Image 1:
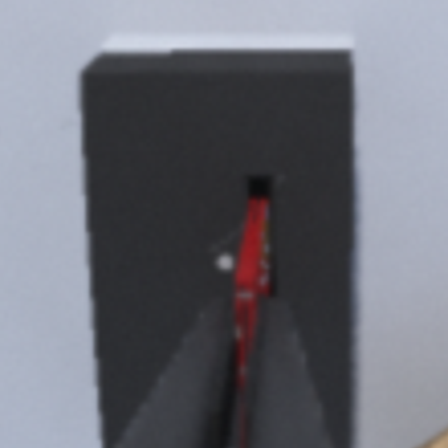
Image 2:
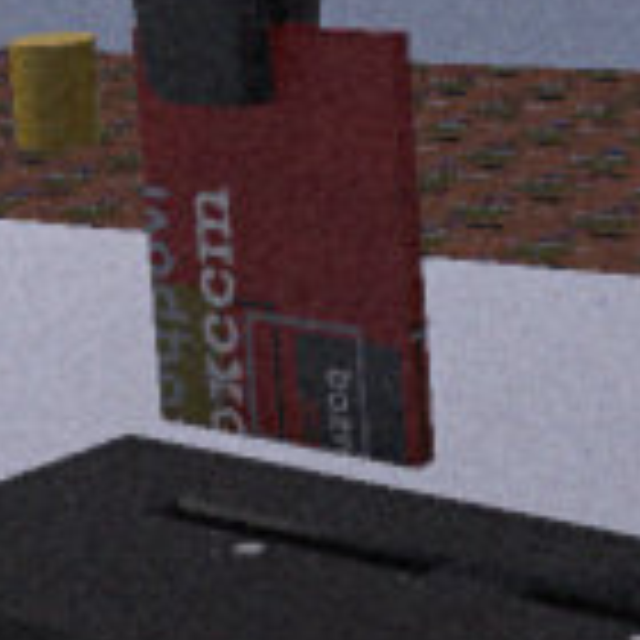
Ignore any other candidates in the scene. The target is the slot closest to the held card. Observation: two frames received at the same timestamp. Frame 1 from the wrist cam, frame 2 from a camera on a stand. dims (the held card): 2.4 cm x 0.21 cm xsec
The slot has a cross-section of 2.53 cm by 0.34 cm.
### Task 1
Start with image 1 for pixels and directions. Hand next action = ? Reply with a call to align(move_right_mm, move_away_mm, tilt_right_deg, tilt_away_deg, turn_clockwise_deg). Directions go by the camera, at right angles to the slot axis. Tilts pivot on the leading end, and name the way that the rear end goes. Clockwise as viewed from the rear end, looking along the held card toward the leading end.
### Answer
align(-0.4, -0.2, 0, 0, 0)
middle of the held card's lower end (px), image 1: (260, 280)
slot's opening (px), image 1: (260, 261)
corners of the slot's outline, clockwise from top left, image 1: (247, 178), (270, 178), (273, 341), (250, 341)
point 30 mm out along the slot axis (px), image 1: (248, 340)
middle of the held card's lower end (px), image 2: (292, 441)
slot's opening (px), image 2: (293, 534)
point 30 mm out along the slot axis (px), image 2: (266, 148)
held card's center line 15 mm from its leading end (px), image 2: (279, 248)
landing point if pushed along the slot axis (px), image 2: (299, 533)
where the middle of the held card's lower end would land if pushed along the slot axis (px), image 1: (262, 263)
